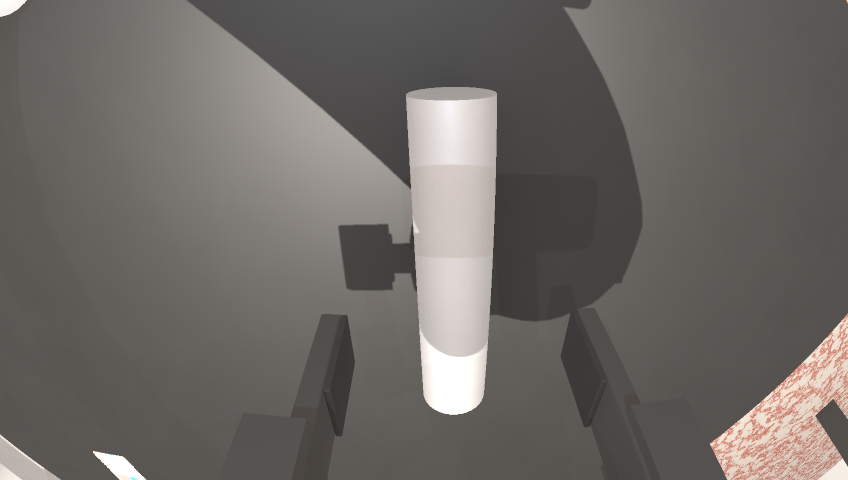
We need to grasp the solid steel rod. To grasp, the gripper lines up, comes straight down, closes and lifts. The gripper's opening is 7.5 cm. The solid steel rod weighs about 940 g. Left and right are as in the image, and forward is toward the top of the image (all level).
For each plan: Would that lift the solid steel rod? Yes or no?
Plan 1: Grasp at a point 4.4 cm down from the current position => Yes
